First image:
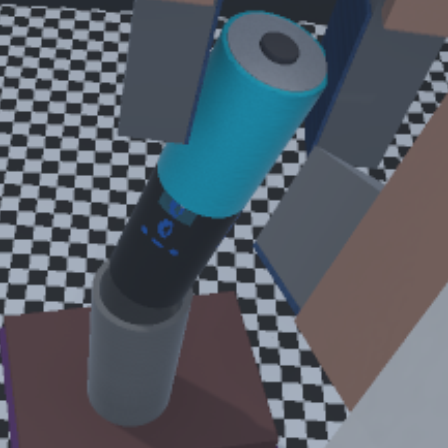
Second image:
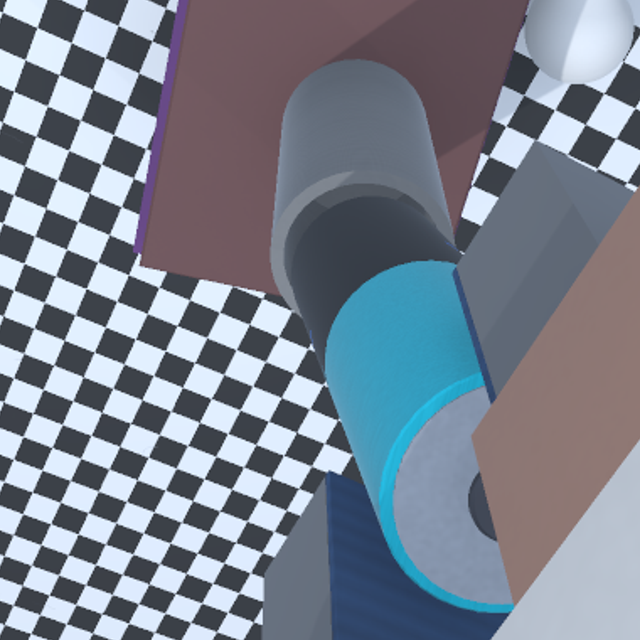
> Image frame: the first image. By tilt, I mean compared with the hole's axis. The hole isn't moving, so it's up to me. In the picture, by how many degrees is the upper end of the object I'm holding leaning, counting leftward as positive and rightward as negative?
-14°
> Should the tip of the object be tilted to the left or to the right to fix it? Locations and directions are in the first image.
The tip should be tilted to the right.
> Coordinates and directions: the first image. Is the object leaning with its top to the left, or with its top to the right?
Top to the right
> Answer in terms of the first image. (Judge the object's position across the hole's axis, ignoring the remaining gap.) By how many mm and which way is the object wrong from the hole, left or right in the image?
1.2 mm right
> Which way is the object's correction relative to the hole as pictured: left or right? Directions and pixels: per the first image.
Left
